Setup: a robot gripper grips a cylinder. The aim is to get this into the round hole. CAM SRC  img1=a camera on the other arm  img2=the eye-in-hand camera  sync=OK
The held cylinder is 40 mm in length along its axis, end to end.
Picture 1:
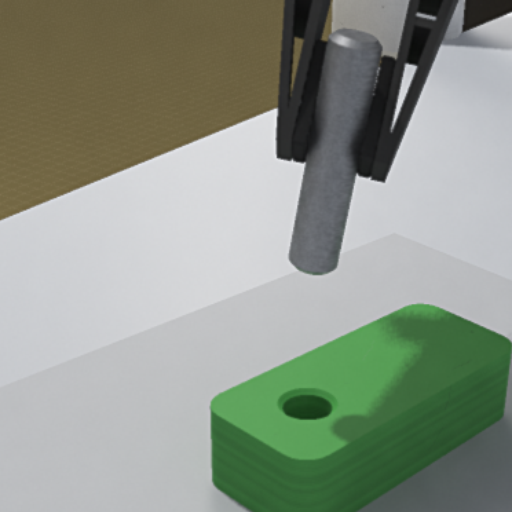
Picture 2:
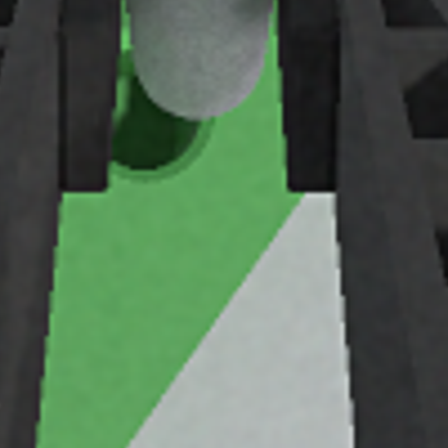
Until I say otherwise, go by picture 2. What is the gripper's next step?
Tilt the cylinder's top 9° right, pivoting on its tip. Shift the cylinder 0.9 mm up in the image. Then guide it straight in.
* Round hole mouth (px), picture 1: (307,403)
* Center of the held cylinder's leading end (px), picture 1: (311,266)
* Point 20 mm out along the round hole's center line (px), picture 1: (310,304)
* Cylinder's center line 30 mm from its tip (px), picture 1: (345,97)
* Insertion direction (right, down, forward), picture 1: [-0.08, 0.88, 0.47]
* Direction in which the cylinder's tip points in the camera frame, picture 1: [-0.22, 0.85, 0.47]
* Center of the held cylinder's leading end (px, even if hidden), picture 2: (198,52)
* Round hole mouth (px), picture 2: (145,105)
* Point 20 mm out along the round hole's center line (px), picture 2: (183,56)
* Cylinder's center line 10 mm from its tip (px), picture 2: (199,18)
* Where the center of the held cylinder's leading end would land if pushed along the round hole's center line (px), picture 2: (145,118)
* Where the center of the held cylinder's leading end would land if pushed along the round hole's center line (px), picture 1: (308,400)
